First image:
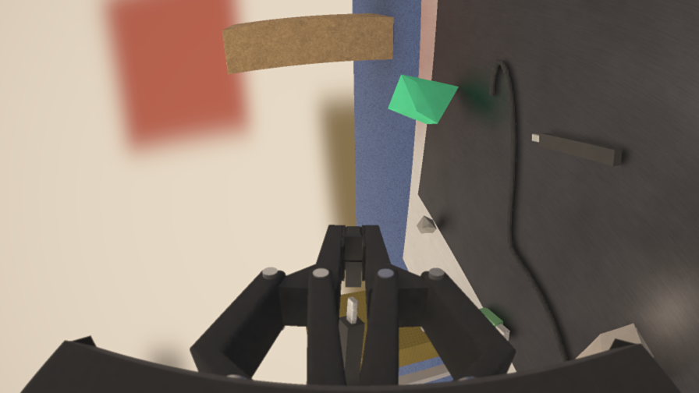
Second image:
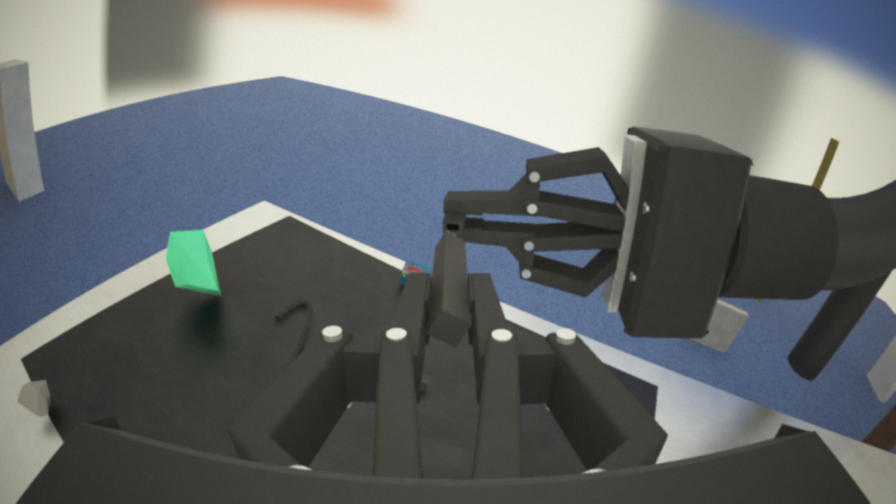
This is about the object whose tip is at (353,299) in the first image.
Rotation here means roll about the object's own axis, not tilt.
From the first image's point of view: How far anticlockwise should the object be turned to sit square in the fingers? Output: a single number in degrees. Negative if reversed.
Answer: -30.1
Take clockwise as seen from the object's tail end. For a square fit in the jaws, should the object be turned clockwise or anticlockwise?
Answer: anticlockwise
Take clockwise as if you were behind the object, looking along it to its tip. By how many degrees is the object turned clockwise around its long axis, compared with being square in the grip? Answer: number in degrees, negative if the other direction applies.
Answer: 30.1
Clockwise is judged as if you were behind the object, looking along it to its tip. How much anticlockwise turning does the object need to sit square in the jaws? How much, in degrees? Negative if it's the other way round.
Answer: 30.1
